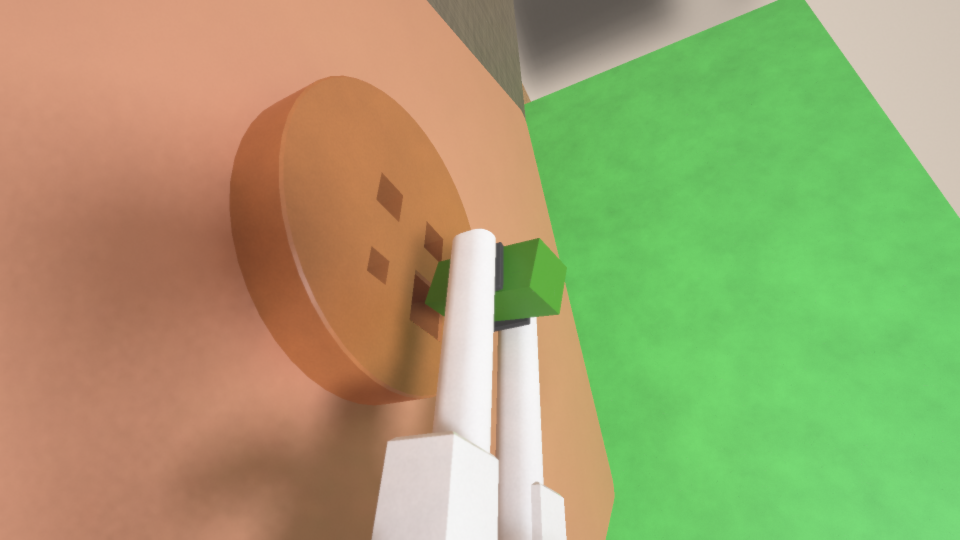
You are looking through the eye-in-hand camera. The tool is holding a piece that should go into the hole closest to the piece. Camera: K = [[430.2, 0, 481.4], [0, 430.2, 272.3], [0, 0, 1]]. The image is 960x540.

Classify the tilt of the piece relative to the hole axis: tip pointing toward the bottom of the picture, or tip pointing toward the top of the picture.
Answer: Up
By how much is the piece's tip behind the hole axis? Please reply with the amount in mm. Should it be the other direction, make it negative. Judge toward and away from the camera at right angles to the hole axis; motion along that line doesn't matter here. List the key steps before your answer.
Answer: Tip at [447, 293], hole at [428, 306]
Gap along the axis ≈ 11.5 mm
Pushed straight in, it lands at [420, 300]
Its miss has a component of 6.6 px toward the viewer
Scale that way ≈ 1.39 px/mm
Offset = 6.6 / 1.39 = 4.7 mm
Answer: -4.7
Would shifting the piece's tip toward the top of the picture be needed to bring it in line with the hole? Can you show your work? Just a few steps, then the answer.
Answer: Tip at [447, 293], hole at [428, 306]
Gap along the axis ≈ 11.5 mm
Pushed straight in, it lands at [420, 300]
Its miss has a component of 7.5 px toward the top of the picture
Scale that way ≈ 2.71 px/mm
Offset = 7.5 / 2.71 = 2.8 mm
Answer: No
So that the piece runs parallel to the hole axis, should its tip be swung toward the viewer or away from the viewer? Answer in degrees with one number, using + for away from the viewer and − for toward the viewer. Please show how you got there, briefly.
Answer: If it were straight, the piece would be seen about 63° from end-on
It's seen about 46° from end-on
Its rear end leans 63 - 46 = 17° toward the viewer, so its tip points away from the viewer
Answer: -17
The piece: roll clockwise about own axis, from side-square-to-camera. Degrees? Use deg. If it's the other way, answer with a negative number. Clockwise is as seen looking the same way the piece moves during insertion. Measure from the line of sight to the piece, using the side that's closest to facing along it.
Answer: 36
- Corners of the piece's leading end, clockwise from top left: [438, 261], [467, 285], [456, 325], [424, 303]
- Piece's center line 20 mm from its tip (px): [491, 286]
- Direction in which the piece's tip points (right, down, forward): [-0.76, 0.15, 0.63]
